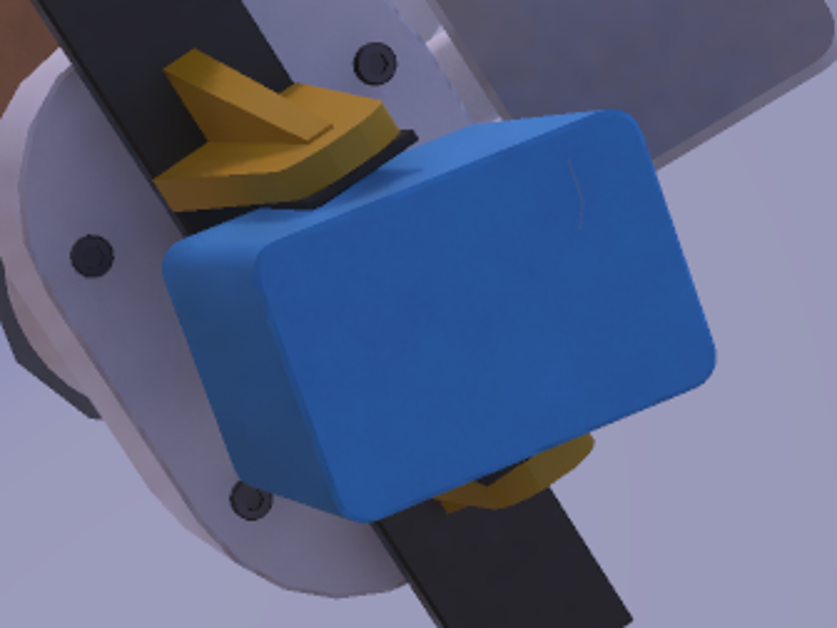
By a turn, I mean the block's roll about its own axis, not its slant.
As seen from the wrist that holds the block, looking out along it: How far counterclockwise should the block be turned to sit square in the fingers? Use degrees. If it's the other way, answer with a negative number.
-13
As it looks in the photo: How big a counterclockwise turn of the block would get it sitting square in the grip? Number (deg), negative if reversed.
13
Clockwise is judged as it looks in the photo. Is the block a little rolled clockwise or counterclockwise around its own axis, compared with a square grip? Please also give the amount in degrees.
Clockwise, 13°
